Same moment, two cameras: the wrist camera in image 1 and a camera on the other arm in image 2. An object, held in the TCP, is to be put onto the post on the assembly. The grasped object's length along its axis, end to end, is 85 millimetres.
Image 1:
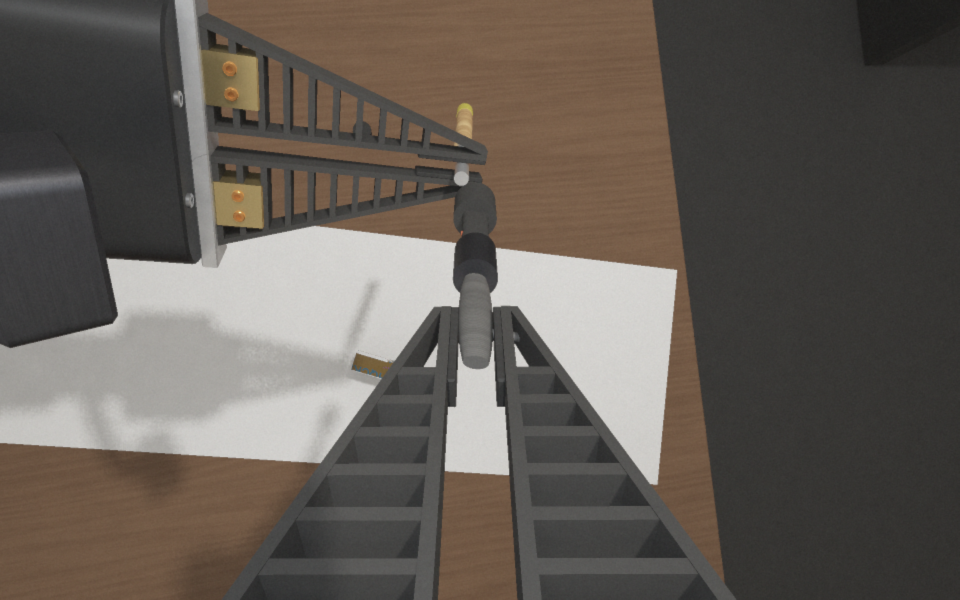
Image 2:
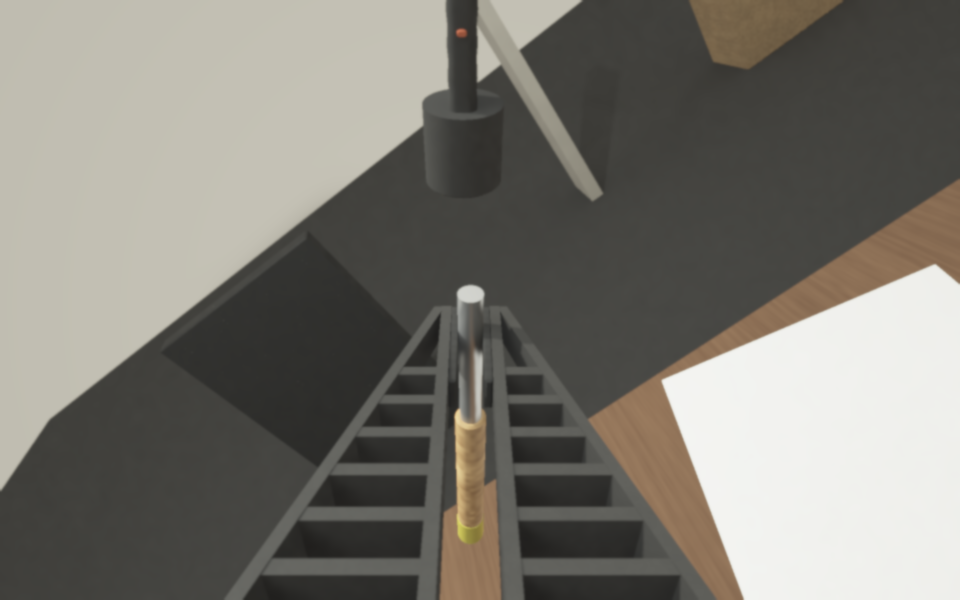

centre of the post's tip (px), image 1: (461, 178)
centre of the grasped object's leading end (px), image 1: (474, 201)
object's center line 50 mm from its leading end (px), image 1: (475, 276)
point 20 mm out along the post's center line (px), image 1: (460, 199)
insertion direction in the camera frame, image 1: [0.00, -0.54, 0.84]
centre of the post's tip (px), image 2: (470, 293)
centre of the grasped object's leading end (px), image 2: (463, 179)
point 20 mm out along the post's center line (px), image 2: (470, 208)
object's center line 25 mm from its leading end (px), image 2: (462, 32)
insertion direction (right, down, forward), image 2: [0.00, 0.75, 0.66]
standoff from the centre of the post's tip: 23.1 mm
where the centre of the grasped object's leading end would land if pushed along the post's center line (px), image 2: (464, 279)
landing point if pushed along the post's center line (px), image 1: (474, 177)
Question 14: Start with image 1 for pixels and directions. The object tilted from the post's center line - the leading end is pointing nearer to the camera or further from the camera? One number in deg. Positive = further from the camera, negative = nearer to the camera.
0
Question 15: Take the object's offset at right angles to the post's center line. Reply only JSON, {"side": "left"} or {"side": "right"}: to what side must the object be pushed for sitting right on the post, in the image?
{"side": "left"}
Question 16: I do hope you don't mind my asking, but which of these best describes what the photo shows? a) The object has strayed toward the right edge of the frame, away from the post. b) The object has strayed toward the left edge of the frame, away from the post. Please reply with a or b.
a
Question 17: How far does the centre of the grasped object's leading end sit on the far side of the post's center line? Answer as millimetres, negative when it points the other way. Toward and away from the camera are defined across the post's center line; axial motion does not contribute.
-0.6
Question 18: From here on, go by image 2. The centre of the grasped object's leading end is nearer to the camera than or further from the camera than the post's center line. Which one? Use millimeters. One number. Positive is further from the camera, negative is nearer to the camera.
4.8
